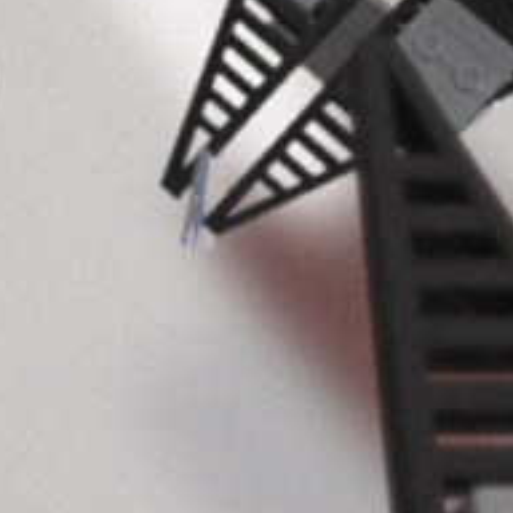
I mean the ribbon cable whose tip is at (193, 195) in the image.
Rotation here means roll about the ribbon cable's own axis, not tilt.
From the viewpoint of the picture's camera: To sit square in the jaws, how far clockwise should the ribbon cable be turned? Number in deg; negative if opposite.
32

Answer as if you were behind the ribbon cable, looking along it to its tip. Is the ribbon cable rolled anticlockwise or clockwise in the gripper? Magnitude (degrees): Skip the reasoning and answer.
32° clockwise

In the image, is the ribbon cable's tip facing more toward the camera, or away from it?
Toward
